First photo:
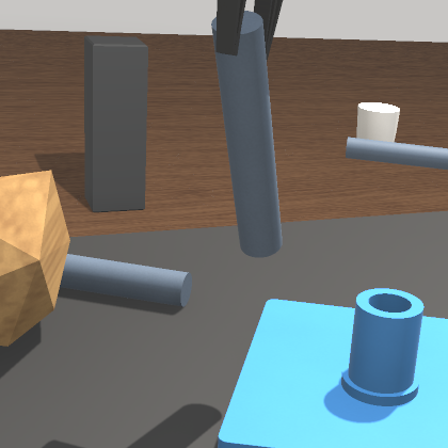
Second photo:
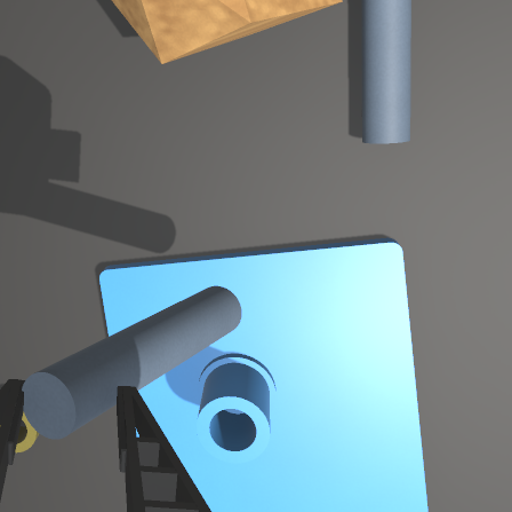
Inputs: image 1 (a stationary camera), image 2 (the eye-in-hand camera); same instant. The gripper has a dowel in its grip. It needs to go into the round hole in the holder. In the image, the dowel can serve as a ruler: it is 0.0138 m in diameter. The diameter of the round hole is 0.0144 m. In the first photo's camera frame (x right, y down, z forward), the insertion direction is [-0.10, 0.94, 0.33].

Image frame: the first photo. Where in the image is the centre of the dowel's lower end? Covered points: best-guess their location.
(261, 243)
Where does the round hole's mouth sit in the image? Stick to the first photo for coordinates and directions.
(389, 302)
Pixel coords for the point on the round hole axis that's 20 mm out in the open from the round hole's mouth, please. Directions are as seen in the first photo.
(396, 246)
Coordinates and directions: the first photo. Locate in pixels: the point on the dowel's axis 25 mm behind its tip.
(254, 183)
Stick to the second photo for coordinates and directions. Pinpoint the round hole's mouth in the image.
(232, 430)
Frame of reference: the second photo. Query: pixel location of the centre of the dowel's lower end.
(218, 309)
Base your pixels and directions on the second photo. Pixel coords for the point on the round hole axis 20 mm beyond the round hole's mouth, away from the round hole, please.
(229, 462)
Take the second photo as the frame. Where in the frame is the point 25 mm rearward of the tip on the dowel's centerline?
(177, 333)
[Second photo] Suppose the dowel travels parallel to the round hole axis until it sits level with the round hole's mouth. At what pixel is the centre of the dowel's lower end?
(221, 294)
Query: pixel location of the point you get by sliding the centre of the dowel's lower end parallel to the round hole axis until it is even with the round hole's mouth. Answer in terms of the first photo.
(258, 284)
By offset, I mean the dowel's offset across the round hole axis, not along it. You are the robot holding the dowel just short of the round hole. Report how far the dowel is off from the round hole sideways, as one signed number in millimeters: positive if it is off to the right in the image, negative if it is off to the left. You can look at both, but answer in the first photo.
-43.9 mm
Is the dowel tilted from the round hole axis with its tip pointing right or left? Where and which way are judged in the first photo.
Right
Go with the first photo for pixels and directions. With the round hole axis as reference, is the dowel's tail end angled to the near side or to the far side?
Near side
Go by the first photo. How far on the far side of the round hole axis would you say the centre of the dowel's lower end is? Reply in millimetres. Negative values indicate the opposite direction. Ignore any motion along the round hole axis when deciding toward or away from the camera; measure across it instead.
+4.7
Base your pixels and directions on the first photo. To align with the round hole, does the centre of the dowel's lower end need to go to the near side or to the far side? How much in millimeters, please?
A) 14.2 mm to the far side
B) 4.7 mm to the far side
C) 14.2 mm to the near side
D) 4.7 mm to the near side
D
